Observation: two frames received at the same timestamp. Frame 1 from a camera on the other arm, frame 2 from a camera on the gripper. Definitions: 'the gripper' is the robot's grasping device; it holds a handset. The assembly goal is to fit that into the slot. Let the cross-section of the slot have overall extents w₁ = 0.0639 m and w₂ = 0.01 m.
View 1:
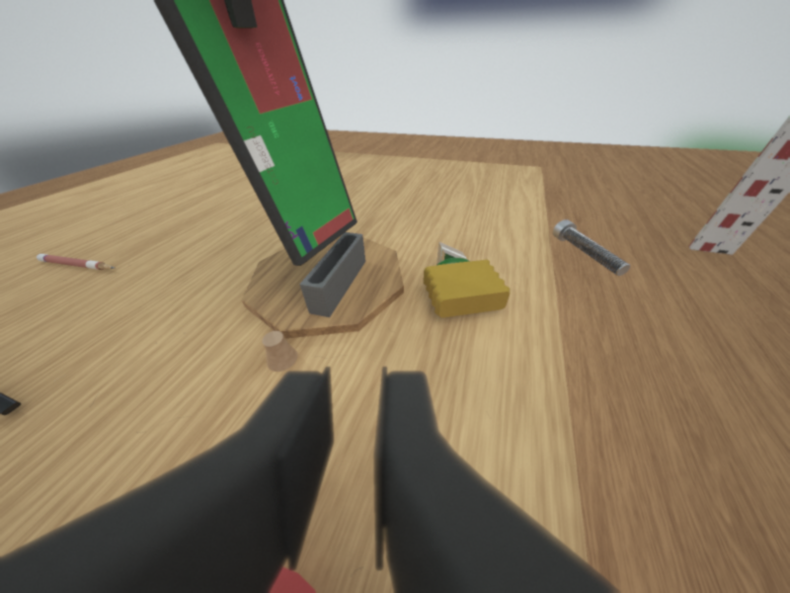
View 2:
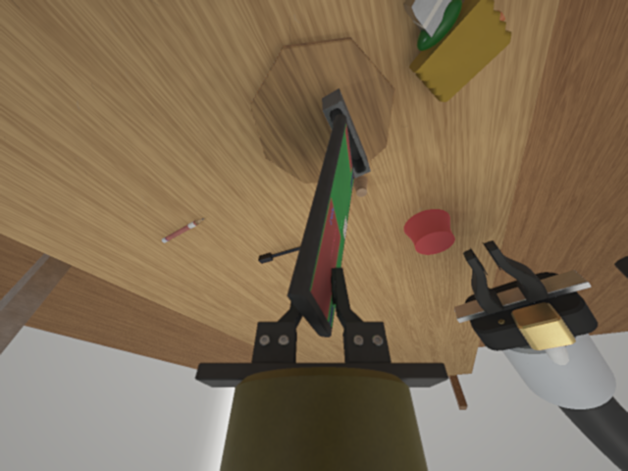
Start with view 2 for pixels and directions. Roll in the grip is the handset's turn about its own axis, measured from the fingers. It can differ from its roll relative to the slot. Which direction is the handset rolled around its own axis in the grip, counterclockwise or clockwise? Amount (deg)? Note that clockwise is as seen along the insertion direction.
counterclockwise, 13°
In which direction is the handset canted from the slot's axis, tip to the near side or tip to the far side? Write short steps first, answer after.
Tip at [345, 151]
50 mm back along its center line: [337, 193]
If it were straight, that would be at [352, 189]
The difference has a component of 2.3 px to the far side
At about 1.12 px/mm, that's 2.3 / 1.12 = 2.1 mm
Its back end leans asin(2.1 / 50) = 2° that way, so its tip points to the near side
Answer: near side
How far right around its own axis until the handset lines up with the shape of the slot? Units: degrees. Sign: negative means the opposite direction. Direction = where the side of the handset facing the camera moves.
-15
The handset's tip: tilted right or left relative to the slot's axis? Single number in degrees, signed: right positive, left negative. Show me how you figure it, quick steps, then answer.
Tip at [345, 151]
50 mm back along its center line: [337, 193]
If it were straight, that would be at [352, 189]
The difference has a component of 15.4 px left
At about 1.45 px/mm, that's 15.4 / 1.45 = 10.6 mm
Its back end leans asin(10.6 / 50) = 12° that way, so its tip points right
Answer: +12
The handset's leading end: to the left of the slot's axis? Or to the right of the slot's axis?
left
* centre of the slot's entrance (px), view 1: [334, 255]
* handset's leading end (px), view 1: [328, 242]
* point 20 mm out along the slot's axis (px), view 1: [329, 230]
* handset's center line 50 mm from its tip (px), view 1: [297, 167]
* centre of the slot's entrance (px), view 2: [349, 144]
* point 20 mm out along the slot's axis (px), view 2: [351, 157]
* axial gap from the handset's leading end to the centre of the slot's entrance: 9.8 mm
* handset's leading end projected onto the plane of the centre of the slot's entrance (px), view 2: [344, 145]
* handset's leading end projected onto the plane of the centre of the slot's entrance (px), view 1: [331, 254]
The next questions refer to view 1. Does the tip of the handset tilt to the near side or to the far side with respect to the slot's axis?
near side
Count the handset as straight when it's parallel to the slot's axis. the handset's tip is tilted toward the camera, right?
yes
